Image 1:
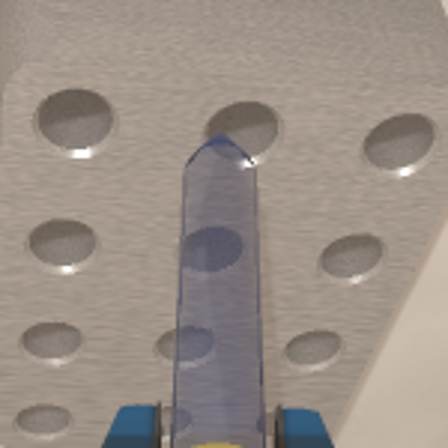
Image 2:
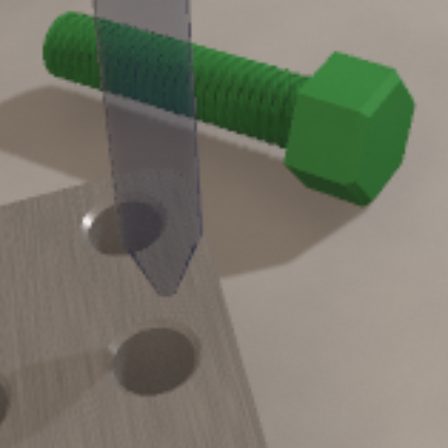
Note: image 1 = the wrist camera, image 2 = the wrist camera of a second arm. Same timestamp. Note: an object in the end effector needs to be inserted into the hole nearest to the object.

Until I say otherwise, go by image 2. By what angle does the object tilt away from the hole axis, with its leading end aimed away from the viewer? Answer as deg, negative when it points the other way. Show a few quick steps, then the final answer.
Leading end at (166, 290)
50 mm back along its center line: (143, 29)
If it were straight, that would be at (108, 62)
The difference has a component of 28.4 px away from the viewer
At about 3.87 px/mm, that's 28.4 / 3.87 = 7.3 mm
Its tail end leans asin(7.3 / 50) = 8° that way, so its leading end points toward the viewer
Answer: -8
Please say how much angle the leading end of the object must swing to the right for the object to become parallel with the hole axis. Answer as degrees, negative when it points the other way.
7
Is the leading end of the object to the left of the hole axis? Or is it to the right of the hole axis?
right
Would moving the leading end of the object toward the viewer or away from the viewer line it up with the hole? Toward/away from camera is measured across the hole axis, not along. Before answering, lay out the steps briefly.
Image 2: leading end at (166, 290), hole at (152, 356)
Image 1: leading end at (220, 139), hole at (243, 136)
Let g be the gap along the axis, d the offset away from image 2's camera, and s the offset to the right in image 2
s ≈ 5.5 mm
In image 2 it looks 10.3 mm out along the axis: 0.64 g + 0.77 d - 0.02 s = 10.3
In image 1 it looks -0.3 mm out along the axis: 0.66 g - 0.25 d - 0.71 s = -0.3
Solving: g = 8.0 mm, d = 6.8 mm
Answer: toward
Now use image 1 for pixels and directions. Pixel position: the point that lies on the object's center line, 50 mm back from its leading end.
(219, 307)
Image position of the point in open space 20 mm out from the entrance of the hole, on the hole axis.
(257, 204)
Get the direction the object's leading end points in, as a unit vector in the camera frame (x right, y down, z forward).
[0.03, -0.74, 0.67]
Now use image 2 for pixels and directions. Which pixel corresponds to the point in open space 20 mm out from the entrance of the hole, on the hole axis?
(130, 281)
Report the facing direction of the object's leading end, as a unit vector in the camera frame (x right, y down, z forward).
[0.00, 0.72, 0.70]
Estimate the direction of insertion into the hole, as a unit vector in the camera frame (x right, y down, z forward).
[0.08, 0.58, 0.81]
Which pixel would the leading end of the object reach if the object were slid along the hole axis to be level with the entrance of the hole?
(174, 319)
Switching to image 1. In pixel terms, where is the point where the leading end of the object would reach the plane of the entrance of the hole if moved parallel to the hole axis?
(215, 112)
